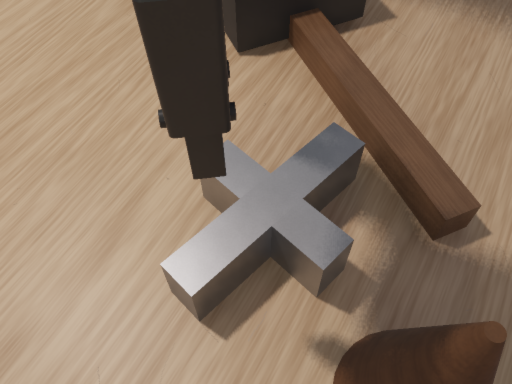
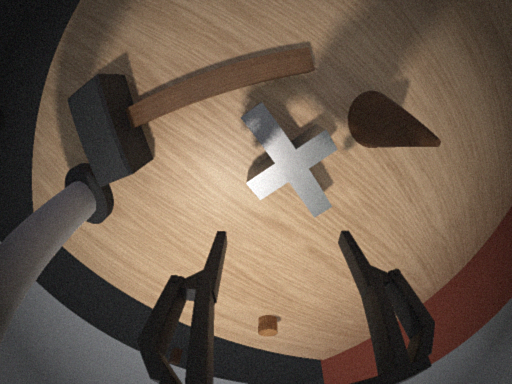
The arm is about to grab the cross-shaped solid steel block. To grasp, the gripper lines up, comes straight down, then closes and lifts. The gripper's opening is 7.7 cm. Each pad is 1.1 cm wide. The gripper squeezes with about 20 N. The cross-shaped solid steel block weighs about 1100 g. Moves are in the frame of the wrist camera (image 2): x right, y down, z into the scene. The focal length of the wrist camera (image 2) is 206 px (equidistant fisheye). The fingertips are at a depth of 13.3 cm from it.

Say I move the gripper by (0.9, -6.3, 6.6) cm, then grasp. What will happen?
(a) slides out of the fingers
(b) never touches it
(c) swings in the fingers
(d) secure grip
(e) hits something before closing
d
